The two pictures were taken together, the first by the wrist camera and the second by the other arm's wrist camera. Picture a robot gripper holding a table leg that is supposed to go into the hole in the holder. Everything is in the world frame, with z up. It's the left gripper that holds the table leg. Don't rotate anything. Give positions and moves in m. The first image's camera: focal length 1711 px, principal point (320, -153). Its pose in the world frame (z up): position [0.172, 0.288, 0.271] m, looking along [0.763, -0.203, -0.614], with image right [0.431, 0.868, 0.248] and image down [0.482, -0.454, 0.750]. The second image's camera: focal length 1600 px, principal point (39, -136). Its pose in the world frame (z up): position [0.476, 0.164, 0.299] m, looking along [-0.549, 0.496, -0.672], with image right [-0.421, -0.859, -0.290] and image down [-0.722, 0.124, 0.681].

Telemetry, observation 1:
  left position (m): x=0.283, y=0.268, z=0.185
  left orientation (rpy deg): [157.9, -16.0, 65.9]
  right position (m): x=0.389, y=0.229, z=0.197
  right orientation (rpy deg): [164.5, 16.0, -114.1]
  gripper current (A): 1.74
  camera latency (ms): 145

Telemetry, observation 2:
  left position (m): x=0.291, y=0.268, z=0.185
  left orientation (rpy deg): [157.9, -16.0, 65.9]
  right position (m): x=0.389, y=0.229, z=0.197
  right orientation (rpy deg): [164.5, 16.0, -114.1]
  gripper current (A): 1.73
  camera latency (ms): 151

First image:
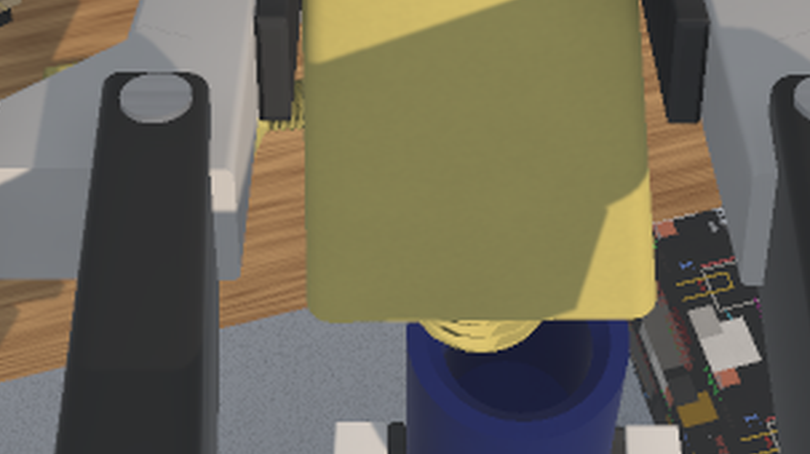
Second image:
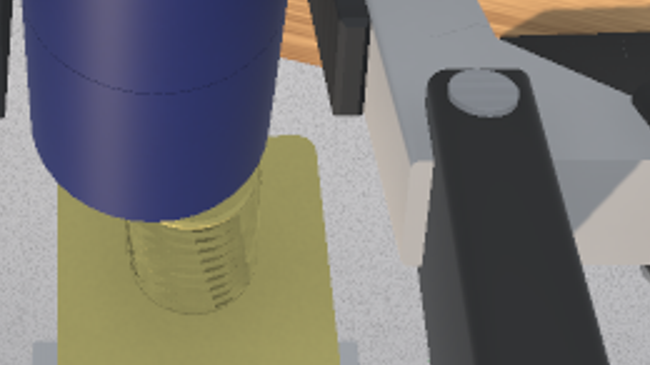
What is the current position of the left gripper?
x=0.291, y=0.268, z=0.185
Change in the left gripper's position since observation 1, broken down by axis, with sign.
x=0.008, y=0.000, z=0.000
